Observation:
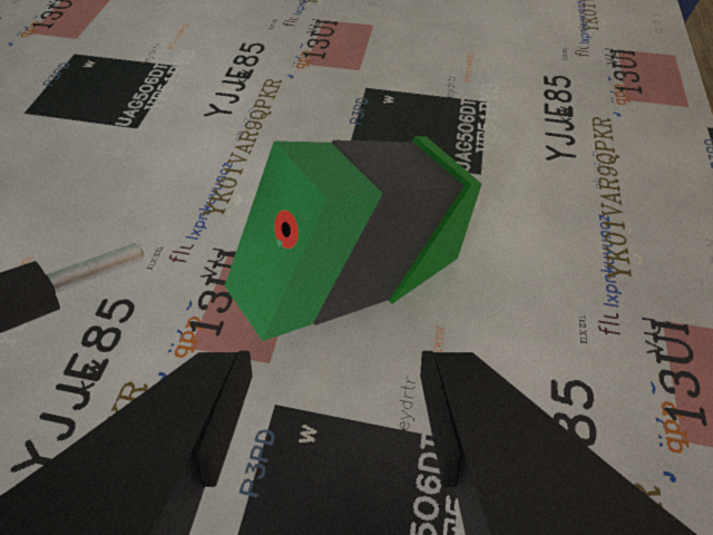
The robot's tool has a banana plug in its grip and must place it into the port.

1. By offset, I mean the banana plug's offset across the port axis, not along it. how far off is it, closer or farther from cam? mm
farther, 1.0 mm
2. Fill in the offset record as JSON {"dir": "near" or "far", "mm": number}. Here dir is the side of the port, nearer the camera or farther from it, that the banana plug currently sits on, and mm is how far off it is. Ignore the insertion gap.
{"dir": "far", "mm": 1.0}
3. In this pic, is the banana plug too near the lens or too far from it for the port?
Too far
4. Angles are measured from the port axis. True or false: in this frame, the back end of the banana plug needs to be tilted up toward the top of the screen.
True
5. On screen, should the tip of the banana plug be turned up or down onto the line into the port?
down
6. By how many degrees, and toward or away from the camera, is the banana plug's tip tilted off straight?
3 degrees, toward the camera.
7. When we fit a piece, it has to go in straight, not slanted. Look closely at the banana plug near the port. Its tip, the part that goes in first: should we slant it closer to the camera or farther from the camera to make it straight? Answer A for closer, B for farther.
B
